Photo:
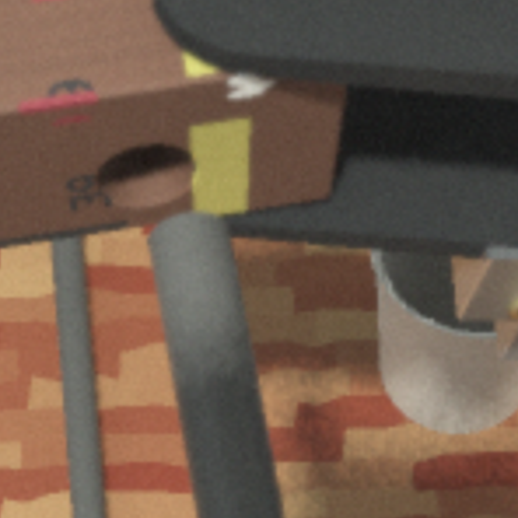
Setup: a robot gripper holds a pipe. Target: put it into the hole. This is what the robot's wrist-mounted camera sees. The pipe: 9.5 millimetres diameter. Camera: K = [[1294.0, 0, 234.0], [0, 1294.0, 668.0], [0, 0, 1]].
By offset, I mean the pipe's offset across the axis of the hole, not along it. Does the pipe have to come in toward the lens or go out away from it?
out
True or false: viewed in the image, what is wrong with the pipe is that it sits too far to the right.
True
